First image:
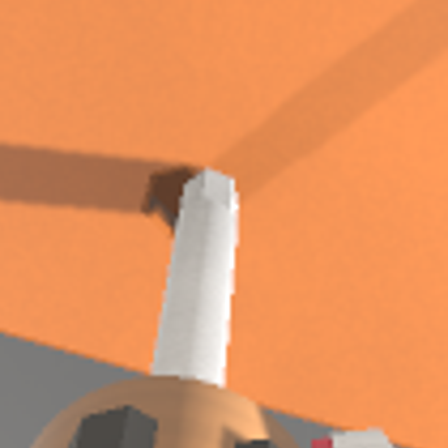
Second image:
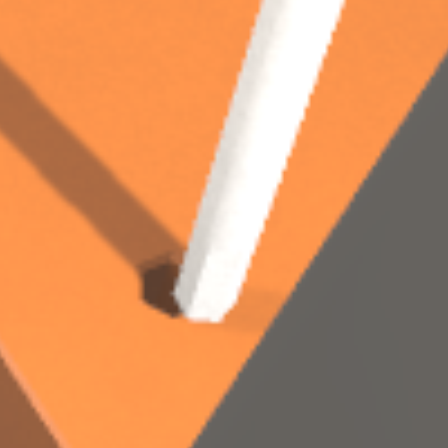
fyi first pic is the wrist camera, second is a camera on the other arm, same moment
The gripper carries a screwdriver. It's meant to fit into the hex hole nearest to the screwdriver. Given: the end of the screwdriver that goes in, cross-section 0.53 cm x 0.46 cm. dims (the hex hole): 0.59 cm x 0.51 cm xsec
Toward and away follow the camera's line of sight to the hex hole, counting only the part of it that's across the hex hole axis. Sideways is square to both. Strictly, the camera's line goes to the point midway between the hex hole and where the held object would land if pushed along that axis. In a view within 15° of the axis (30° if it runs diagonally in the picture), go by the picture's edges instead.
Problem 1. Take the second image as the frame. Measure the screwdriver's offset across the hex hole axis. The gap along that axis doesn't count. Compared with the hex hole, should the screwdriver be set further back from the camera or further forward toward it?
Further back
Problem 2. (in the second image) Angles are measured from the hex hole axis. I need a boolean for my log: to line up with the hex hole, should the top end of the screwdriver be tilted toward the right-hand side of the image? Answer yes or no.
yes
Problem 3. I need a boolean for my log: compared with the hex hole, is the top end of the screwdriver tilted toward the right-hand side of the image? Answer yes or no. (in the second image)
no
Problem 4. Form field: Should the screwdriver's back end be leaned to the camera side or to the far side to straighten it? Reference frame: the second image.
The back end should be leaned 3° to the far side.
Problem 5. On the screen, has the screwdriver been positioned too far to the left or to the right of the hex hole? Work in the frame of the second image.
It has been positioned too far to the right.
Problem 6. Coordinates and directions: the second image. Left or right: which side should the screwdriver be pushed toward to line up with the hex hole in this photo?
left
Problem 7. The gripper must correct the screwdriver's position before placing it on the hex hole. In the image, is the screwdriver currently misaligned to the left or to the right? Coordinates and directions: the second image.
To the right
